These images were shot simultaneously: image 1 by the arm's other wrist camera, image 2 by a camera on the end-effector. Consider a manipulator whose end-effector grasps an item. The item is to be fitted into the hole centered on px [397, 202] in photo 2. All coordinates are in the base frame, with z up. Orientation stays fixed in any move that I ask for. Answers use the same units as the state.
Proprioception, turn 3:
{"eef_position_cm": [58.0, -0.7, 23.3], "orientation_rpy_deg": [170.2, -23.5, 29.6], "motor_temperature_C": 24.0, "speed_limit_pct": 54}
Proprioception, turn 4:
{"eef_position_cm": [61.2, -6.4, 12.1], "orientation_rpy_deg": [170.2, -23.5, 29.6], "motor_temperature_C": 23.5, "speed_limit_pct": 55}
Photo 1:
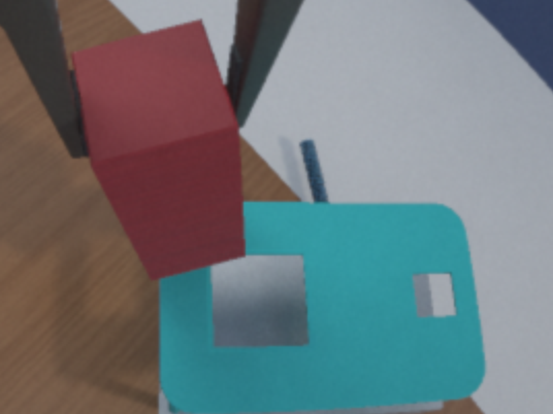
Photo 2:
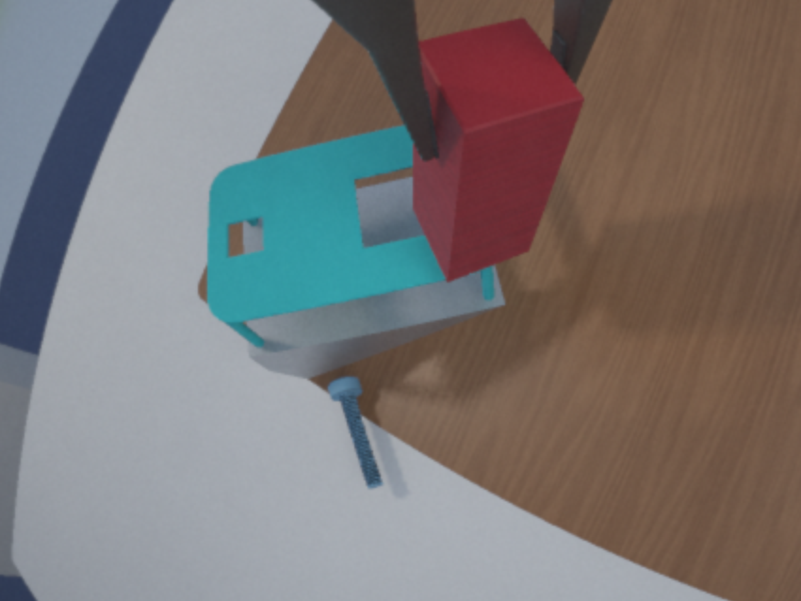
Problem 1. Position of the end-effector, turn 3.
[58.0, -0.7, 23.3]
